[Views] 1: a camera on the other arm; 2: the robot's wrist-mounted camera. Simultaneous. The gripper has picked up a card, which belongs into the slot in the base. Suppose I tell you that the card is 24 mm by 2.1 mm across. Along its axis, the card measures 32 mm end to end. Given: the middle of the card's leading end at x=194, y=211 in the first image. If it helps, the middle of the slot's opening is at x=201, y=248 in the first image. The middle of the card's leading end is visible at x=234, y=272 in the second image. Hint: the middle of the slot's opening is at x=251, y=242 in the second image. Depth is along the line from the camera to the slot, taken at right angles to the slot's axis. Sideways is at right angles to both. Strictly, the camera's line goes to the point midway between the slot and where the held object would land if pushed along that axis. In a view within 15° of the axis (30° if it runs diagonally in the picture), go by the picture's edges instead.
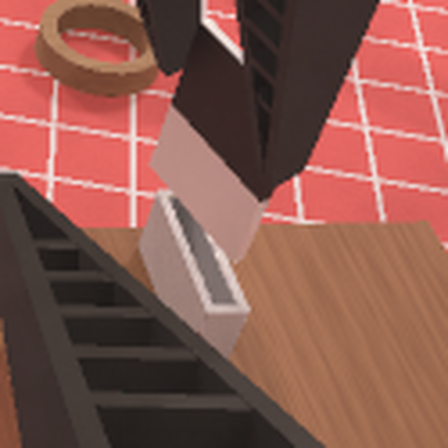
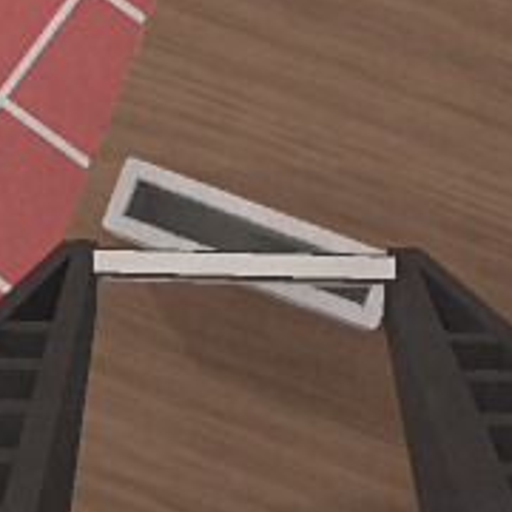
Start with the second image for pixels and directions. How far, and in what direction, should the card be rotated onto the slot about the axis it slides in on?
19.4 degrees clockwise

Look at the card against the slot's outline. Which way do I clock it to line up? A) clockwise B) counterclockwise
A

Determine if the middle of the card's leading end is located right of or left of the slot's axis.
Left

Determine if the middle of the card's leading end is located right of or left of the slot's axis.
Left

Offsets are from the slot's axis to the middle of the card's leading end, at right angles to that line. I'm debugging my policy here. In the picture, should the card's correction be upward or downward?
Upward

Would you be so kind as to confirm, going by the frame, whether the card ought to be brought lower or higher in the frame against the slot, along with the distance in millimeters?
Higher, 3.5 mm

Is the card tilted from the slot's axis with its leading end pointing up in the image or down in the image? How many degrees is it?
Up, 2.0°

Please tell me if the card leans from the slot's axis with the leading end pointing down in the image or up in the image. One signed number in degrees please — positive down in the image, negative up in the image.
-2.0

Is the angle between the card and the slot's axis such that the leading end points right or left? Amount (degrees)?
Left, 2.7°
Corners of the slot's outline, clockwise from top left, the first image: x=169, y=196, x=190, y=196, x=236, y=303, x=214, y=304
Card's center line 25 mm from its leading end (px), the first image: x=238, y=101
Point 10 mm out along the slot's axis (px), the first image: x=218, y=206
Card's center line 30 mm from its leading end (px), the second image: x=243, y=265
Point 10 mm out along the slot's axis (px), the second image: x=249, y=234
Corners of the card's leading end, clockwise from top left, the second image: x=109, y=258, x=360, y=264, x=360, y=286, x=109, y=280
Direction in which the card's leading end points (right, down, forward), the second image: [0.03, 0.00, 1.00]
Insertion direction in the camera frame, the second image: [0.07, 0.03, 1.00]
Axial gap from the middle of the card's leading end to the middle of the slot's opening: 8.7 mm
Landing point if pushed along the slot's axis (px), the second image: x=236, y=276
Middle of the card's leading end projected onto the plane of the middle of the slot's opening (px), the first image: x=180, y=248

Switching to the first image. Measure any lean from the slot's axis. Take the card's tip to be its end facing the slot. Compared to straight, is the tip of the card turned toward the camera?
No

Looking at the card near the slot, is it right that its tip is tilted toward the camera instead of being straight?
No
